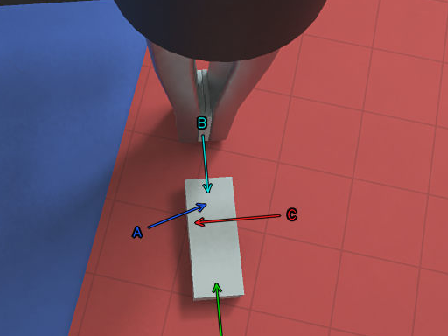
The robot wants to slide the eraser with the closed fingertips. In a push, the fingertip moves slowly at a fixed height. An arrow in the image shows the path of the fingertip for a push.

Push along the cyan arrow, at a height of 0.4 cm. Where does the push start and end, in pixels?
From (202, 135) to (208, 191)

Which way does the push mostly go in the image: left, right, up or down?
down

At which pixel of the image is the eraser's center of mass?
(212, 238)

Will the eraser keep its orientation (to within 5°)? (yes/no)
yes
